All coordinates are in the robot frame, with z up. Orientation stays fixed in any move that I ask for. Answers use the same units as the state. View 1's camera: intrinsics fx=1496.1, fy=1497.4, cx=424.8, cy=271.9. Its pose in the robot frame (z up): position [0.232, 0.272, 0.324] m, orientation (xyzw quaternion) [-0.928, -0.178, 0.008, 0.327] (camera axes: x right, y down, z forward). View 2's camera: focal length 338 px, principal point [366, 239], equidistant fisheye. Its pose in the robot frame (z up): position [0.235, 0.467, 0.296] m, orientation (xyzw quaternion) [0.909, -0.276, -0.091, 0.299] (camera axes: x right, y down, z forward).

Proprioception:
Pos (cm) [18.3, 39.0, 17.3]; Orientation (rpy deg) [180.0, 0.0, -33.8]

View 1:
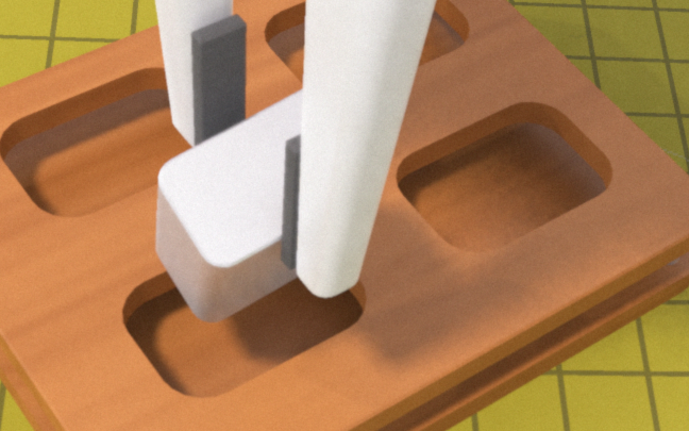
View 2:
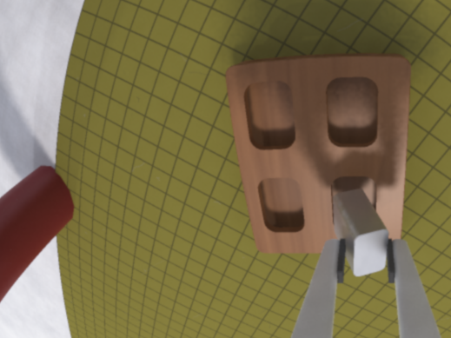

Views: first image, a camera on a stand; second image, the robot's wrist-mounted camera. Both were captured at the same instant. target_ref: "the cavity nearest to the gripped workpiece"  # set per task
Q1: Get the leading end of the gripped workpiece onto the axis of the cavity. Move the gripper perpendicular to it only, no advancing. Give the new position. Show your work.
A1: Now at [18.3, 39.0, 17.3]
Move by [0.0, -0.4, 0.0]
x: 18.3 + 0.0 = 18.3
y: 39.0 - 0.4 = 38.6
z: 17.3 + 0.0 = 17.3
Answer: [18.3, 38.6, 17.3]
